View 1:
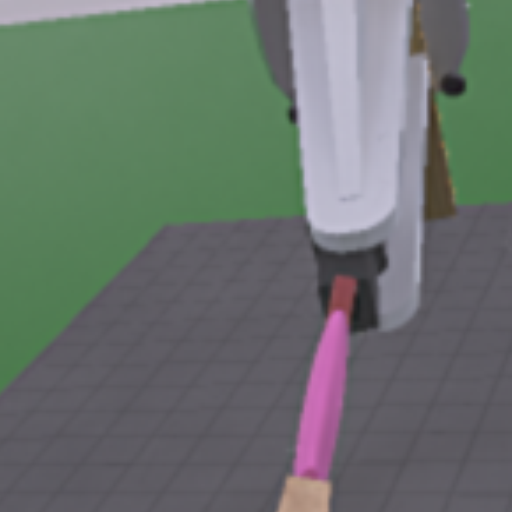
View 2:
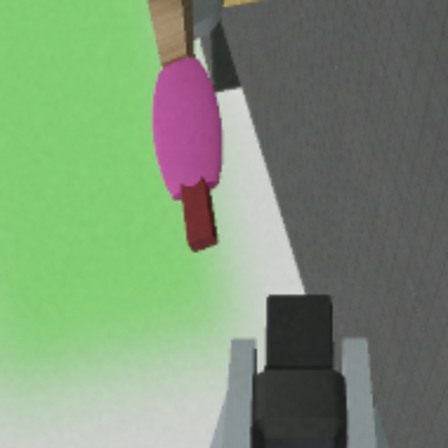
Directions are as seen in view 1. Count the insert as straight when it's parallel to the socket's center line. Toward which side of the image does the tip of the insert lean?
Right
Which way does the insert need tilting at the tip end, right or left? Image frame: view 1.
Left
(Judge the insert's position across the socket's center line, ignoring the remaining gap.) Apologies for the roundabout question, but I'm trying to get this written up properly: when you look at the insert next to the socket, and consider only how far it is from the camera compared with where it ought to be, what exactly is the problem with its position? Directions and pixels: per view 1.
It's too close to the camera
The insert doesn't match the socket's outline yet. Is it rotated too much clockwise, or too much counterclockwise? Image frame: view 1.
It's rotated too much clockwise.
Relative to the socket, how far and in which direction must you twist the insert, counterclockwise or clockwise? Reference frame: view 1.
Twist it 19° counterclockwise.
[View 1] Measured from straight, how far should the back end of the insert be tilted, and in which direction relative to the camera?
9°, away from the camera
